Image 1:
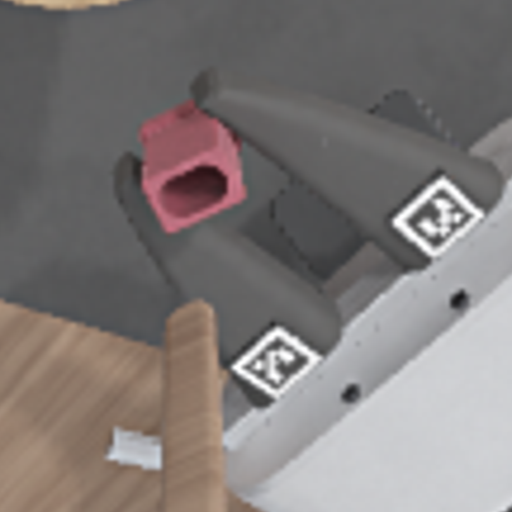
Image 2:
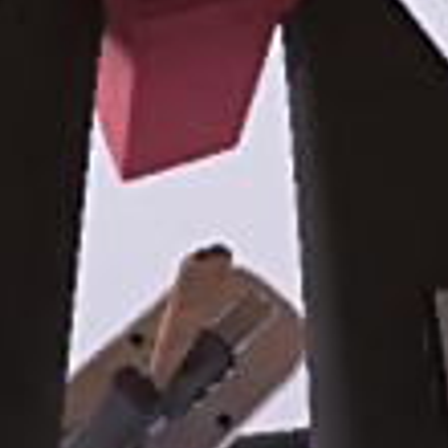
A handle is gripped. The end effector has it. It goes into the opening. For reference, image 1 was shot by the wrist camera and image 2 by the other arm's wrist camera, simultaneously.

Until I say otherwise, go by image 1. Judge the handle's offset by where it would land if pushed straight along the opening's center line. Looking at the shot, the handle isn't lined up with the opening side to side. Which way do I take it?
Right
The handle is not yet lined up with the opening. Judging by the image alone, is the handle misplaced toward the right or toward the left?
Toward the left
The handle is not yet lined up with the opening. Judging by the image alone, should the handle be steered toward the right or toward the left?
Toward the right
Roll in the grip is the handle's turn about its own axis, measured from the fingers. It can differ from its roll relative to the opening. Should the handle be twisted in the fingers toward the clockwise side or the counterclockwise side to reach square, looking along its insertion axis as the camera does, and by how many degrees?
the clockwise side, 26 degrees
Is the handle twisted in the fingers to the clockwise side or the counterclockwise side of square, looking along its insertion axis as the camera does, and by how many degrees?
the counterclockwise side, 26 degrees
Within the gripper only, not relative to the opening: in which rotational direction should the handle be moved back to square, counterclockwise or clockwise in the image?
Clockwise
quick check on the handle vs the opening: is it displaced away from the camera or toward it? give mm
away from the camera, 11.7 mm
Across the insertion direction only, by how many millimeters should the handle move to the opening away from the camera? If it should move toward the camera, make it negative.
-11.7 mm
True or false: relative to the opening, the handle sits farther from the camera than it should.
True
